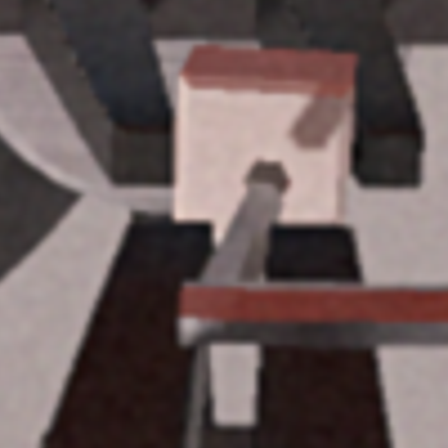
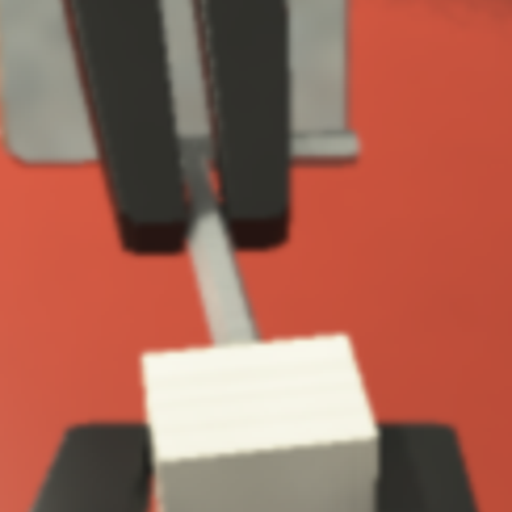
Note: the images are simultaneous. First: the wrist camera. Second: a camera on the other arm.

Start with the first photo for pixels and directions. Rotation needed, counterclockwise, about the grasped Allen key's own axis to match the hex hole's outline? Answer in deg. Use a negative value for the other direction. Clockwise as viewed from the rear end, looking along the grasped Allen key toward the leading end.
-3
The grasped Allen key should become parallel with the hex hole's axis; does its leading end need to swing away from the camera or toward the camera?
Toward
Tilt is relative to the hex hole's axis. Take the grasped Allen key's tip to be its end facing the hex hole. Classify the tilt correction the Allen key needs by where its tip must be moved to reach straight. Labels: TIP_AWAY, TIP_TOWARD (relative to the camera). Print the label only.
TIP_TOWARD
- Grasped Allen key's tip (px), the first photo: x=261, y=202
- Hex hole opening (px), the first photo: x=267, y=181
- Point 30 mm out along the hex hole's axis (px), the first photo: x=247, y=276
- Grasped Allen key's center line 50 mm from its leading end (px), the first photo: x=226, y=290
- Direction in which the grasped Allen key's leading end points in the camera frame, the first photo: [-0.02, -0.12, 0.99]
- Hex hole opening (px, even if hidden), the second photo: x=253, y=403
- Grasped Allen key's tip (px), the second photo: x=242, y=356
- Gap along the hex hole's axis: 7 mm
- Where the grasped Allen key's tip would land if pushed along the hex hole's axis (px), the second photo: x=252, y=402
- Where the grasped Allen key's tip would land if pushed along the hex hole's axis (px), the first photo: x=266, y=182
